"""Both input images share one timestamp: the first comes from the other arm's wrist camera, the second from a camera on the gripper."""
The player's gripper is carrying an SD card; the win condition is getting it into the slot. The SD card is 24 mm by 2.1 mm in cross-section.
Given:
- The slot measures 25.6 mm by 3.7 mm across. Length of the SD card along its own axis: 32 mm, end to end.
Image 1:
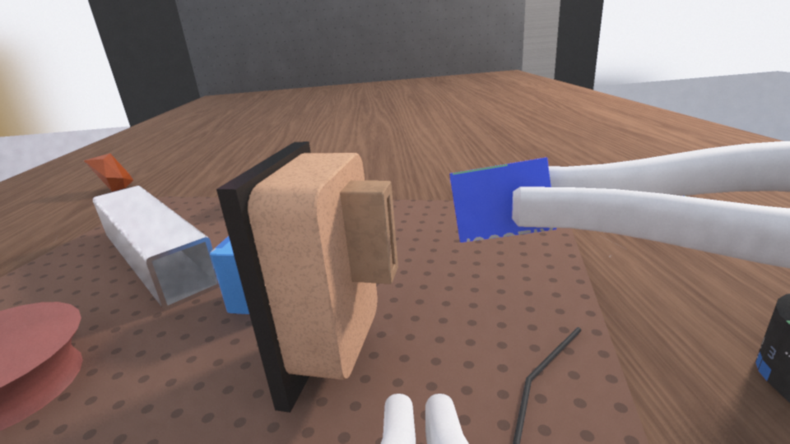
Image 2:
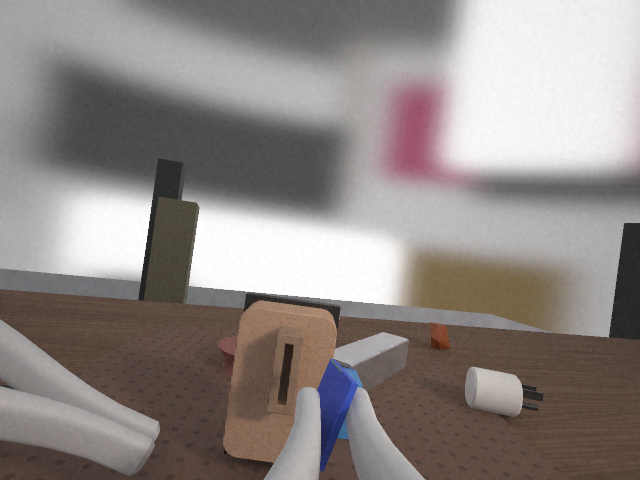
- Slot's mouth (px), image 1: x=391, y=233
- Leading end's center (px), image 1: x=454, y=208
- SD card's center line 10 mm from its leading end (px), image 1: x=484, y=203
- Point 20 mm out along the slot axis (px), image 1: x=452, y=235
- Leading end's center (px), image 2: x=319, y=390
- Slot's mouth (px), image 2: x=285, y=374
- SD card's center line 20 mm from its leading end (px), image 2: x=329, y=410
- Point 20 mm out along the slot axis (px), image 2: x=280, y=395
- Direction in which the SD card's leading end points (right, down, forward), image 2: [-0.14, 0.12, 0.98]
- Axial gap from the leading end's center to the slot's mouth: 19.5 mm
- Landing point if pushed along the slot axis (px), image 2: x=318, y=371
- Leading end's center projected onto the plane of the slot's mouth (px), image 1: x=399, y=207

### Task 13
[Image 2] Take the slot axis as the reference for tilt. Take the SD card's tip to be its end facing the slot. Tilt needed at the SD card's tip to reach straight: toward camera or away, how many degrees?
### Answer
Toward, 7°

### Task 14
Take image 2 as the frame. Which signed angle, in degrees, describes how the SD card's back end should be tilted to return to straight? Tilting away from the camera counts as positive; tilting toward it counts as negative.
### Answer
+7°

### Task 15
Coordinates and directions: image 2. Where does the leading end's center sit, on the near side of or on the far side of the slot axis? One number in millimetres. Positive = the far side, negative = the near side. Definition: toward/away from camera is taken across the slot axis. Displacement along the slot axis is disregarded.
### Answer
-2.8

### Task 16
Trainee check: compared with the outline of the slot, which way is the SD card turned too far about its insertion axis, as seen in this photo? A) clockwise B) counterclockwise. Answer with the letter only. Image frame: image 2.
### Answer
A

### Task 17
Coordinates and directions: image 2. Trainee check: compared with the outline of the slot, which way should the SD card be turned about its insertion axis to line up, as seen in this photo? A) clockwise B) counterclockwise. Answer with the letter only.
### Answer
B

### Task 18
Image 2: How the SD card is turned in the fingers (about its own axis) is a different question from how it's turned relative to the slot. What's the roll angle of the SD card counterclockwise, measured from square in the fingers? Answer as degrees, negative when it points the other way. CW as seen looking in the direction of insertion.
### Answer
-24

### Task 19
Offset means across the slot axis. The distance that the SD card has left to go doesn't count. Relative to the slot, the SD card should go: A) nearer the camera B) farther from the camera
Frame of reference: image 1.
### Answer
A

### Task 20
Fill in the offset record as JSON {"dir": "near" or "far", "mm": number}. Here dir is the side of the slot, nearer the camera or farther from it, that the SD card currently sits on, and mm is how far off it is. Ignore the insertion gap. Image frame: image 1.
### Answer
{"dir": "far", "mm": 10.8}
